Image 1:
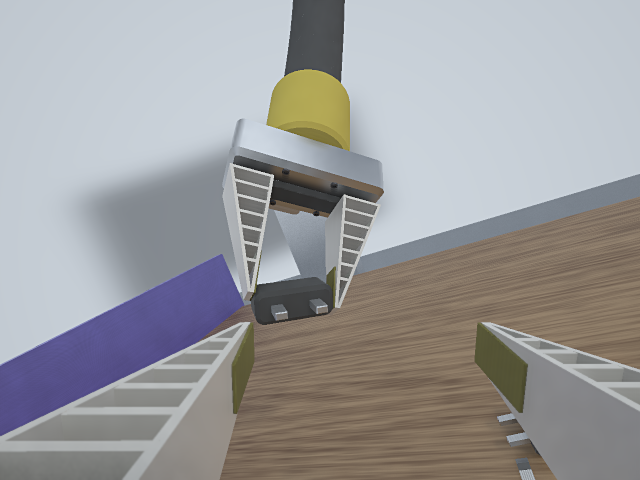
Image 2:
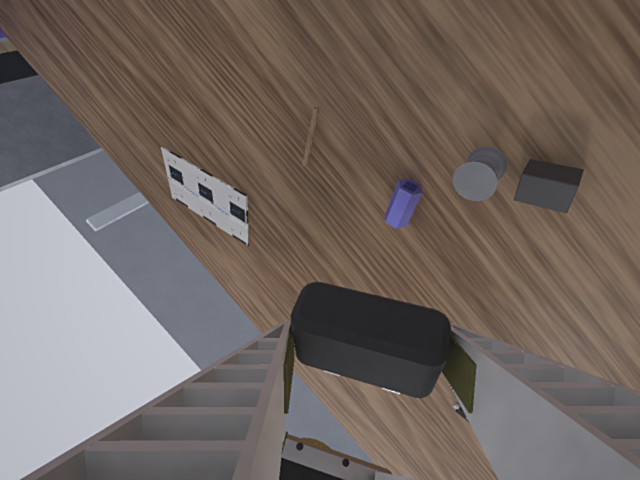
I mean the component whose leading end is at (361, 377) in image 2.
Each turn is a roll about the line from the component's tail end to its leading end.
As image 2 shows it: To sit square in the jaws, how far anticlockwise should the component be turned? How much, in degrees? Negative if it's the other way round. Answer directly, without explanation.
18
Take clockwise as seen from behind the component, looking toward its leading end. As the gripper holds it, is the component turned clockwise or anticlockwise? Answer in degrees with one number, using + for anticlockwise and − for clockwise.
-18
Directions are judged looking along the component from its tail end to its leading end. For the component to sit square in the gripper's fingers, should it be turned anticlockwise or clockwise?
Anticlockwise
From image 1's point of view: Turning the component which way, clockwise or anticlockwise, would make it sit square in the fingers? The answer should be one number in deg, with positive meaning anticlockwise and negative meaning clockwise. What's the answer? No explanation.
-18
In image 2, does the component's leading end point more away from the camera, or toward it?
Away
